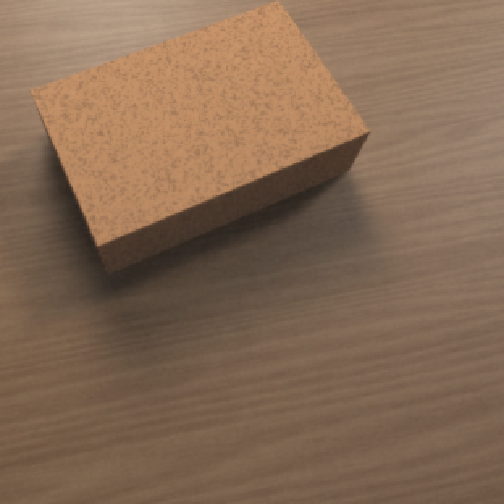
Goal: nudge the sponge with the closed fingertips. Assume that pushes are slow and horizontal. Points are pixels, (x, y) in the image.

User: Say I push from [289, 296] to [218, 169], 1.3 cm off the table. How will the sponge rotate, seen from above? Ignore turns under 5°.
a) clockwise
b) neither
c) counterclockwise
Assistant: b
